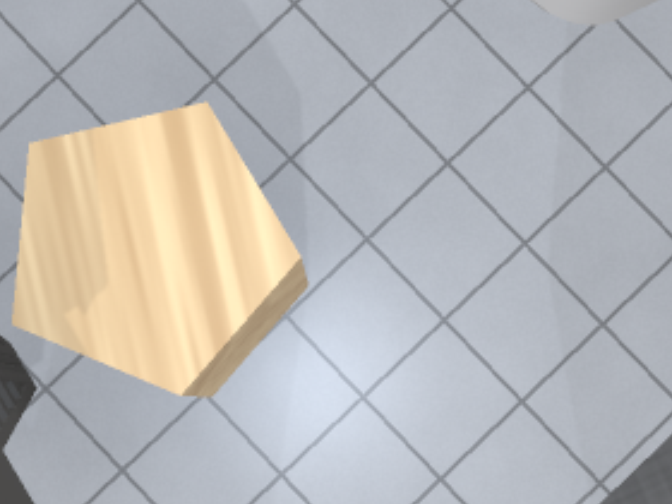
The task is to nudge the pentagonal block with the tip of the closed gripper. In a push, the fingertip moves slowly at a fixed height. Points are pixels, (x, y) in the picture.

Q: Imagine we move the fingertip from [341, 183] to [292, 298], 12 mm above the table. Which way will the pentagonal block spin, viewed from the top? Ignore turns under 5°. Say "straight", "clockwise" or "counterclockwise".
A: clockwise
